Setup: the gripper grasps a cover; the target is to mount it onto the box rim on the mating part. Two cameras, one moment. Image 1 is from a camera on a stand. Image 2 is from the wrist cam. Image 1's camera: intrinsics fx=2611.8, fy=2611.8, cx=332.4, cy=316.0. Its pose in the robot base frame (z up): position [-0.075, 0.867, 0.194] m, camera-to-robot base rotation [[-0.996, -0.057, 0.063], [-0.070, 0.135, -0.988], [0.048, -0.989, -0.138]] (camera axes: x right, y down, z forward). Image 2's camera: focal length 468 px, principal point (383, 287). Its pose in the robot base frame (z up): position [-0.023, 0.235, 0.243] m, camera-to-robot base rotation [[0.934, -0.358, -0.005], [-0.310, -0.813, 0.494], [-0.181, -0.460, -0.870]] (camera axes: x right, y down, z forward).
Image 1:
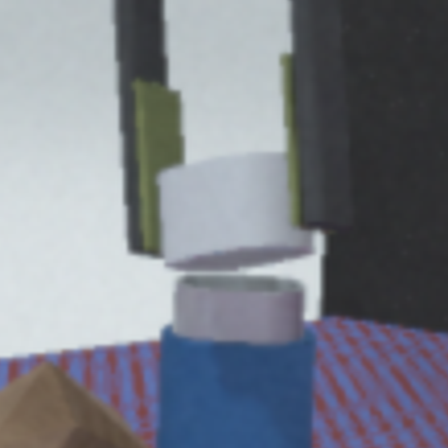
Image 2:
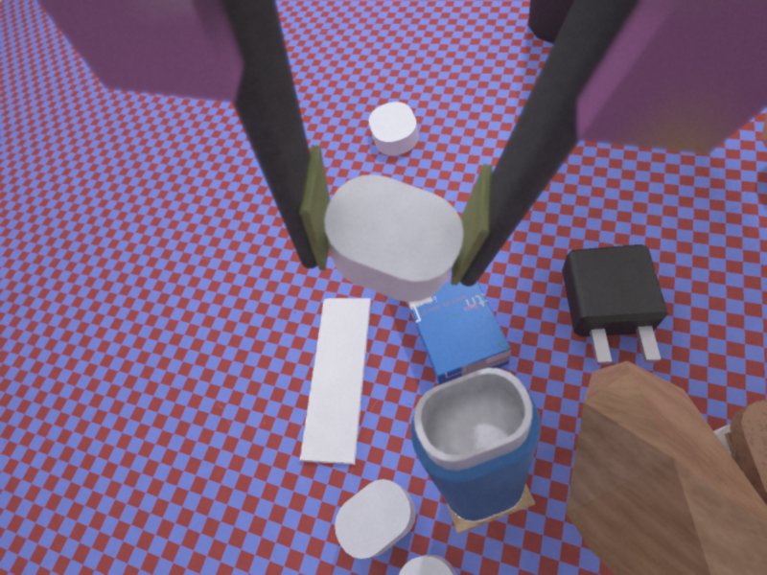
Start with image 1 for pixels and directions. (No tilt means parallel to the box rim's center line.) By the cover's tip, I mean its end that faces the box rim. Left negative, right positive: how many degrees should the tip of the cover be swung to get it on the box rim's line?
-6°
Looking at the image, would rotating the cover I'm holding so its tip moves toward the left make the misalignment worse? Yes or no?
No
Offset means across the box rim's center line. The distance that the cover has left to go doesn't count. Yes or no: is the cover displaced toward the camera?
Yes
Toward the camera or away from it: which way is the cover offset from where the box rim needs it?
Toward
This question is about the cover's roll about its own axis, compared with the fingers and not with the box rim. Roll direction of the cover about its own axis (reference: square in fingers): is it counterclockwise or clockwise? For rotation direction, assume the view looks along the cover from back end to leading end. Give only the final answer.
Clockwise
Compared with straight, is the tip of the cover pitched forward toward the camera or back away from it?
The tip is pitched forward toward the camera.
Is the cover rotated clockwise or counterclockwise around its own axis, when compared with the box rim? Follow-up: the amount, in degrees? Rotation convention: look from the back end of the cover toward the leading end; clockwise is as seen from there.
40 degrees clockwise
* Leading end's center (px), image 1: (239, 259)
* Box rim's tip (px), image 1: (240, 282)
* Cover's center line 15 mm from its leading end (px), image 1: (235, 191)
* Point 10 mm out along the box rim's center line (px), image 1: (241, 240)
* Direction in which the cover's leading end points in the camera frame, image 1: [0.07, 0.99, -0.12]
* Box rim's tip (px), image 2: (471, 412)
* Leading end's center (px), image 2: (390, 254)
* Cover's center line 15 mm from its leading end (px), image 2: (393, 234)
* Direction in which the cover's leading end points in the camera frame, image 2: [-0.02, 0.29, 0.96]
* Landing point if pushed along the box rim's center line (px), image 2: (399, 280)
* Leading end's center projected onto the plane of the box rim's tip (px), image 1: (237, 326)
